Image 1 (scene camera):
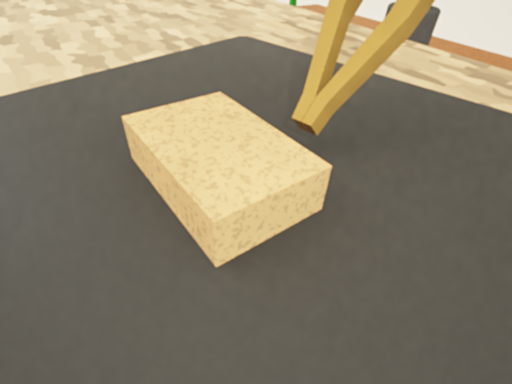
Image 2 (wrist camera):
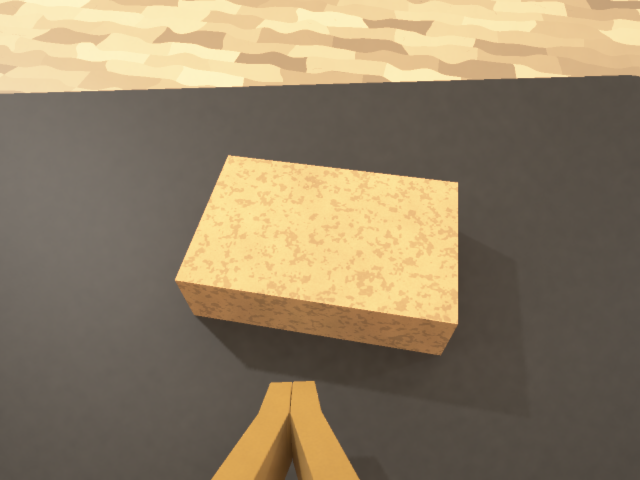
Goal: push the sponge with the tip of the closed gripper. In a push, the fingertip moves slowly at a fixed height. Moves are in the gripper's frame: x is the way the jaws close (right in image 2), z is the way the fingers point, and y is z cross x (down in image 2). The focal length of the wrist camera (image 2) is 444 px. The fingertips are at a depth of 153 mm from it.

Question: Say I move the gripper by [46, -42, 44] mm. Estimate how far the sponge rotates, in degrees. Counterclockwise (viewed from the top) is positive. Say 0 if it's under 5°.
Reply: 34

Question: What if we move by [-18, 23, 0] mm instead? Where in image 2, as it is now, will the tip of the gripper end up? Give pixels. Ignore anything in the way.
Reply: [245, 464]
